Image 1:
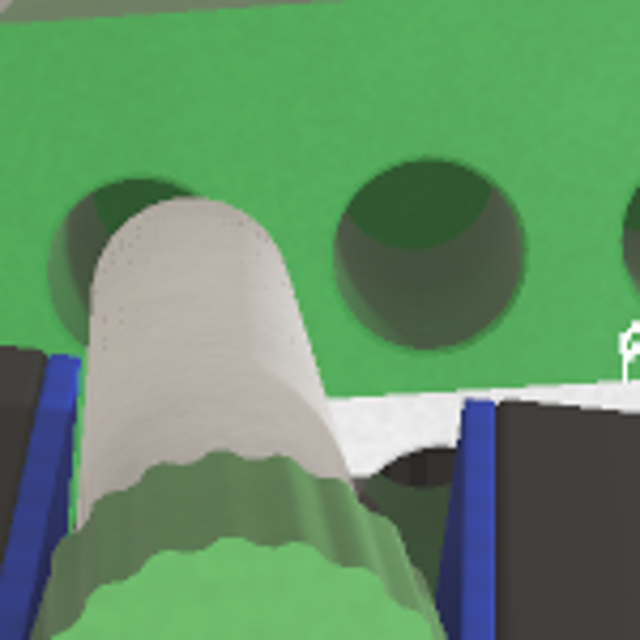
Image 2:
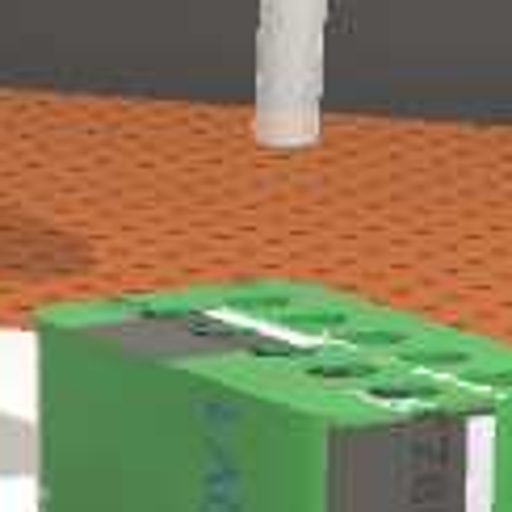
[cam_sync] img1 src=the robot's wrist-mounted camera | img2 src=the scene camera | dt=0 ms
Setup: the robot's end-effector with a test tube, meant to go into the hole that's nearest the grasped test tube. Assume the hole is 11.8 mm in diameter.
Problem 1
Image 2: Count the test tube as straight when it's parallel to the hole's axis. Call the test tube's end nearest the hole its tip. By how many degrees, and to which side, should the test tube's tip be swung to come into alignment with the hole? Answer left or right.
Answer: 2 degrees, right
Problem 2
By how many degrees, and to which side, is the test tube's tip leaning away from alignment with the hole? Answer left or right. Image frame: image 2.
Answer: 2 degrees, left
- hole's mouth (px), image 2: (257, 300)
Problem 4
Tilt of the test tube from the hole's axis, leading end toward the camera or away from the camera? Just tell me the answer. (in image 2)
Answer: away
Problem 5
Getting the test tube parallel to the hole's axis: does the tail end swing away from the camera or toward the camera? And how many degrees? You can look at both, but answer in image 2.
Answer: away, 2°
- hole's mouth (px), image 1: (140, 274)
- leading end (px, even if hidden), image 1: (191, 295)
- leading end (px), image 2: (285, 140)
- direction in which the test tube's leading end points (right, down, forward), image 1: [0.00, -0.30, 0.95]
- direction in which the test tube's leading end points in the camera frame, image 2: [-0.02, 0.91, 0.41]
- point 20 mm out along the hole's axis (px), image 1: (122, 324)
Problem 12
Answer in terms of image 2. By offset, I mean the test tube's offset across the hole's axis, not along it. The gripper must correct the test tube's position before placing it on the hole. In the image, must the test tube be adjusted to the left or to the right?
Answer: To the left
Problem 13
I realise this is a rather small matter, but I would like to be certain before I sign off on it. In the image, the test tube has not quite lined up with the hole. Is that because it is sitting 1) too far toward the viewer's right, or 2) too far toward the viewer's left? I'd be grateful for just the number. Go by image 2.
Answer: 1
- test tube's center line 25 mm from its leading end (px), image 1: (198, 365)
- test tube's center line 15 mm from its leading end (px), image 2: (290, 52)
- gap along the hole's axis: 28 mm
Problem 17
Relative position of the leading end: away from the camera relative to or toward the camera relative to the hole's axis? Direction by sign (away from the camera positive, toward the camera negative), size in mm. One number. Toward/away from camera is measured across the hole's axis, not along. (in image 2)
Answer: -2
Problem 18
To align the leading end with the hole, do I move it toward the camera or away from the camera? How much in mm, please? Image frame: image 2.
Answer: away, 2 mm
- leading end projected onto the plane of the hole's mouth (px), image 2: (283, 303)
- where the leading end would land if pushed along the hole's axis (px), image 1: (208, 227)
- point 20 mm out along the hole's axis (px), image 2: (258, 186)
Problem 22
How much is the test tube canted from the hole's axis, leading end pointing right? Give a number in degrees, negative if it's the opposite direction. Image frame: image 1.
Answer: -3
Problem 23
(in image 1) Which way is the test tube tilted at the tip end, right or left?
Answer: Left
